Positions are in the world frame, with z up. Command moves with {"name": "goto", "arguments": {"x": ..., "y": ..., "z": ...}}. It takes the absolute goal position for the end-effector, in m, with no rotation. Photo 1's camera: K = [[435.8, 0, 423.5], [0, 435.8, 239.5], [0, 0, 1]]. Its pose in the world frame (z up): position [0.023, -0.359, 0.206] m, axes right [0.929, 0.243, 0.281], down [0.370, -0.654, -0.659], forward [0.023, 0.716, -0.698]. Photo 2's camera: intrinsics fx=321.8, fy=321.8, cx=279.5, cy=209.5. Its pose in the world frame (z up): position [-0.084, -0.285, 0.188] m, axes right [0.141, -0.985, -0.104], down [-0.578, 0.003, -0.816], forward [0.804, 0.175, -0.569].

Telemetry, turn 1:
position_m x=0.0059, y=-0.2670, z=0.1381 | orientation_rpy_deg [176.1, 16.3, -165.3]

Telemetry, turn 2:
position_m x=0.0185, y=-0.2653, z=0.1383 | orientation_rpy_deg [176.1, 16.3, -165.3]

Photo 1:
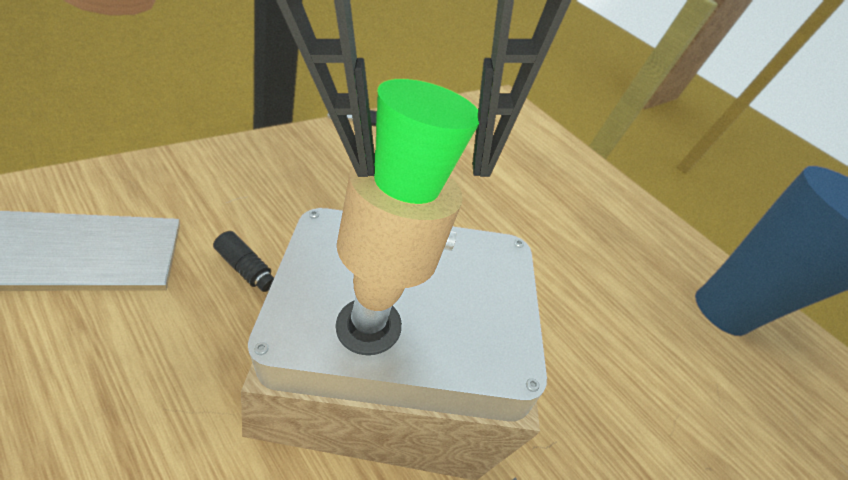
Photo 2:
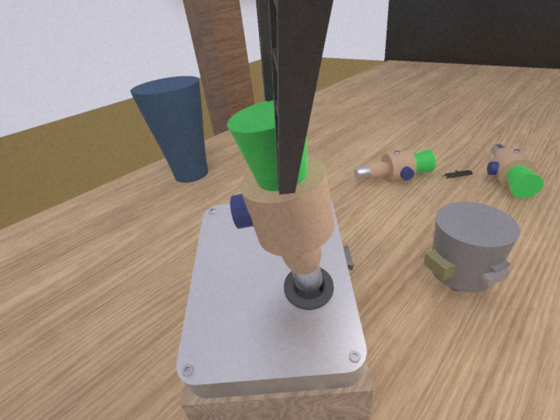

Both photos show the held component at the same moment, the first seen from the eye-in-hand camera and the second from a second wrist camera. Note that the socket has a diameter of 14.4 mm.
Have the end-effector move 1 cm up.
{"name": "goto", "arguments": {"x": 0.0185, "y": -0.2653, "z": 0.1483}}
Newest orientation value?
[176.1, 16.3, -165.3]
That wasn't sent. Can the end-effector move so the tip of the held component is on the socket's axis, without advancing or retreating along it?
{"name": "goto", "arguments": {"x": 0.0188, "y": -0.2646, "z": 0.1384}}
